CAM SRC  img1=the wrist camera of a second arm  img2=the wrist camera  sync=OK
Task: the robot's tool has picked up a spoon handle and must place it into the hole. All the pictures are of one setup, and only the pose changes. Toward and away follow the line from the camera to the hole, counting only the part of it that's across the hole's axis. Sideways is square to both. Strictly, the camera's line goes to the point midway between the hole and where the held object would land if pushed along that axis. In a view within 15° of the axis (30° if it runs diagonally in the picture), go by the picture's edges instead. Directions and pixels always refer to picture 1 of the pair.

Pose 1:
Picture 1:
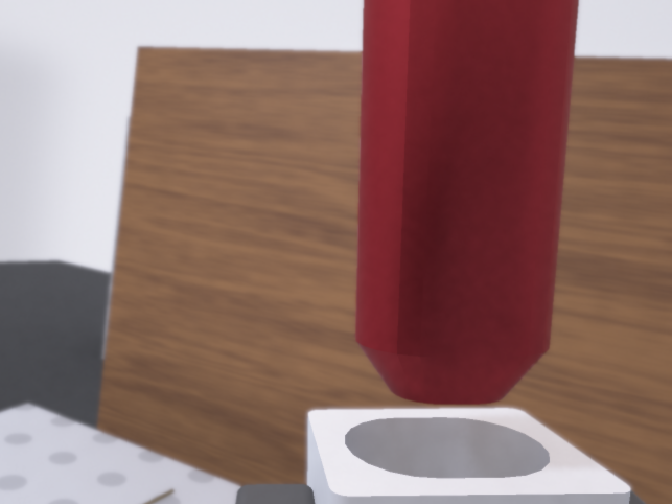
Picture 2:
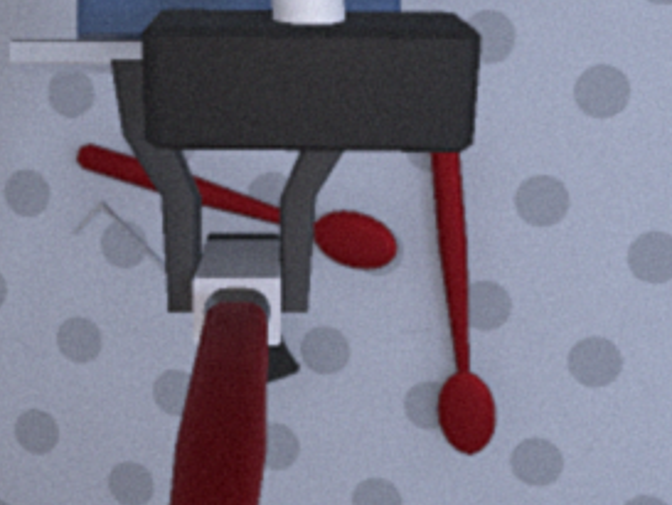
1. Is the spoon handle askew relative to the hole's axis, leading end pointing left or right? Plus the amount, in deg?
0.0 degrees
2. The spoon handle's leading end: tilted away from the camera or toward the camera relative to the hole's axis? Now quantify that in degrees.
0.0 degrees
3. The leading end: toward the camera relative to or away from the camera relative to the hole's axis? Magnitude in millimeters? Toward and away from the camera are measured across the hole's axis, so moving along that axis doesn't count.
0 mm

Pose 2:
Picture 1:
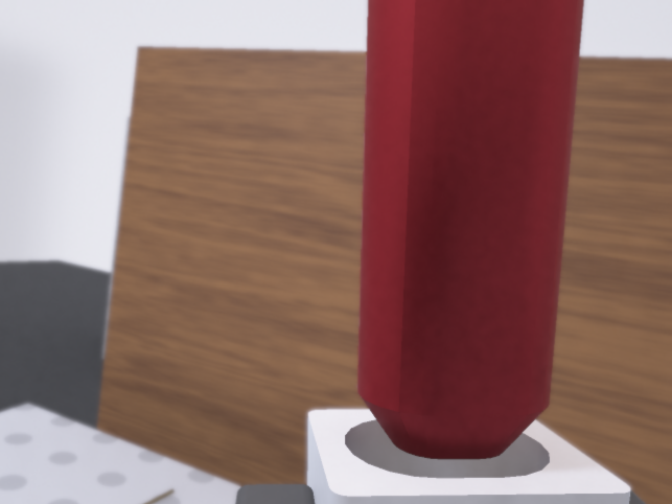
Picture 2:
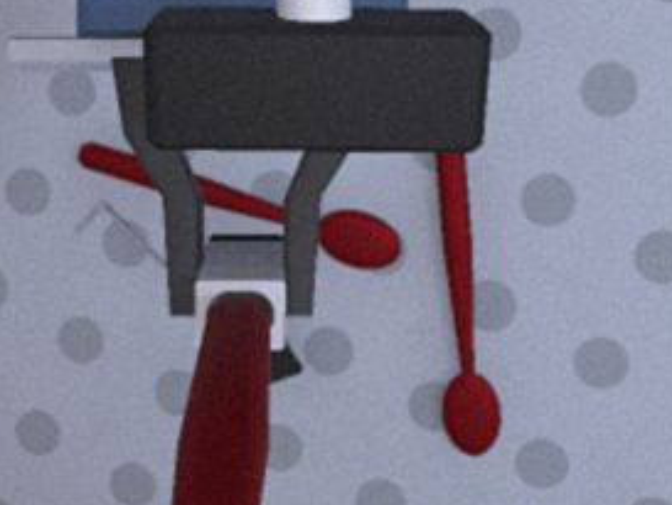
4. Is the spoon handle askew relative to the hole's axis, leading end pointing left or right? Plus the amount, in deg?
left, 0.1 degrees
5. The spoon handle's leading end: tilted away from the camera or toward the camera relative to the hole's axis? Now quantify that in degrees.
toward, 0.2 degrees
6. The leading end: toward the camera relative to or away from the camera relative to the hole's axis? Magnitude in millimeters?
0 mm

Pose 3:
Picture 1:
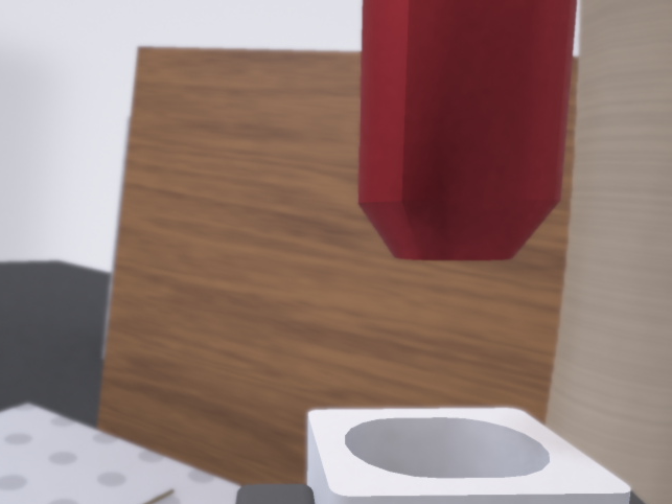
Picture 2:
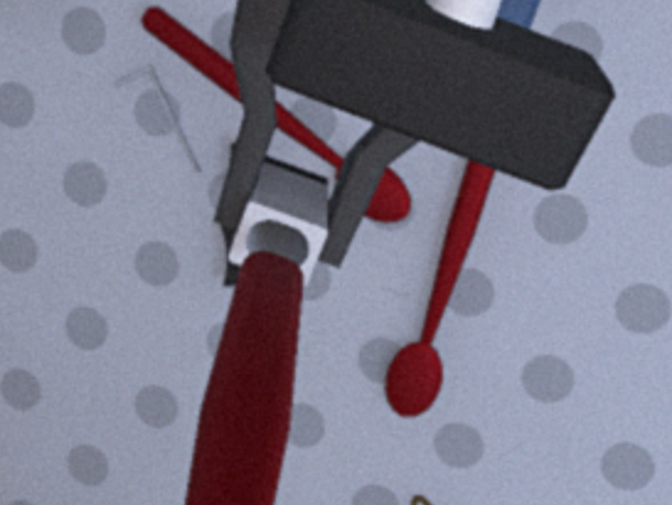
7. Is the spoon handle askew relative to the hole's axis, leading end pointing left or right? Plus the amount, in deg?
right, 0.1 degrees
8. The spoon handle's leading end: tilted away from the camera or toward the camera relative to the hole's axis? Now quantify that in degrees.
0.0 degrees
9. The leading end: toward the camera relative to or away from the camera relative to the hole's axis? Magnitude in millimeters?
0 mm
